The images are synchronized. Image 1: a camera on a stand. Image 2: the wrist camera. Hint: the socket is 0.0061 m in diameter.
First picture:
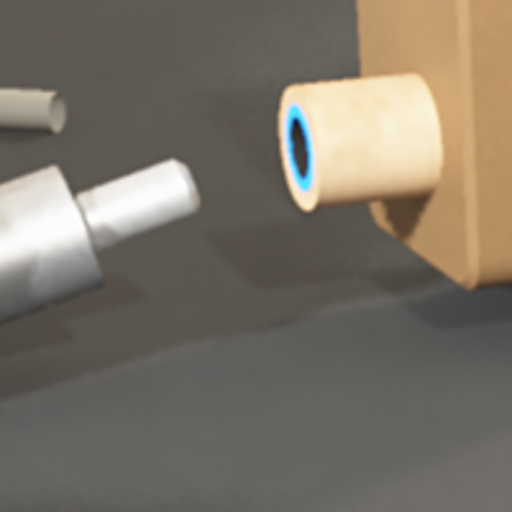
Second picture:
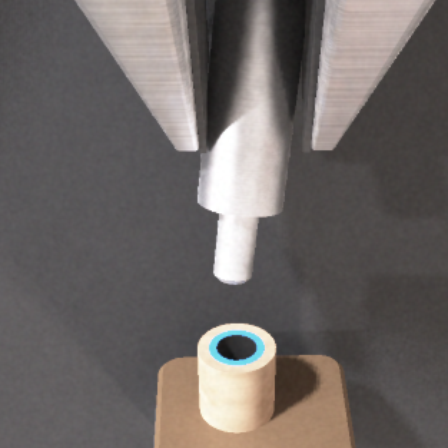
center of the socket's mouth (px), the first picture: [299, 148]
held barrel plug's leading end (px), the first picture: [192, 185]
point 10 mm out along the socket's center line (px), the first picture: [196, 159]
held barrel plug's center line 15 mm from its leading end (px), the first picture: [39, 241]
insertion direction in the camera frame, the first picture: [0.89, -0.16, 0.43]
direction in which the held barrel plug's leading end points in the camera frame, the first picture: [0.90, -0.38, 0.22]
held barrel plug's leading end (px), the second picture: [232, 279]
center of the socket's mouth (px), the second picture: [236, 347]
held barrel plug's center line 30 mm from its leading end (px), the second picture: [255, 61]
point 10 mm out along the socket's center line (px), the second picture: [236, 293]
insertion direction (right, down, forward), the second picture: [0.02, 0.74, 0.68]
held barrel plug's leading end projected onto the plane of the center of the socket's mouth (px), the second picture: [232, 338]
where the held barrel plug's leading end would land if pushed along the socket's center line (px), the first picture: [303, 172]

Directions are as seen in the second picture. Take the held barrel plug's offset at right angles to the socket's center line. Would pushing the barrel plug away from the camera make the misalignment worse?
Yes

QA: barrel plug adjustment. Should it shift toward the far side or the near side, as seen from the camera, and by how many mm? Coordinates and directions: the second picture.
Near side, 2.2 mm

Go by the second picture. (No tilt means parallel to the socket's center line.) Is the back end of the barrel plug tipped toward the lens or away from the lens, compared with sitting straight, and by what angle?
Away from the lens, 16°

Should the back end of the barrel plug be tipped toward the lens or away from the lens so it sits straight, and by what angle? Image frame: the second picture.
Toward the lens, 16°

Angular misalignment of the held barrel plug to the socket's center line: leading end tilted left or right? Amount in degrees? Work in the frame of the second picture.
left, 6°
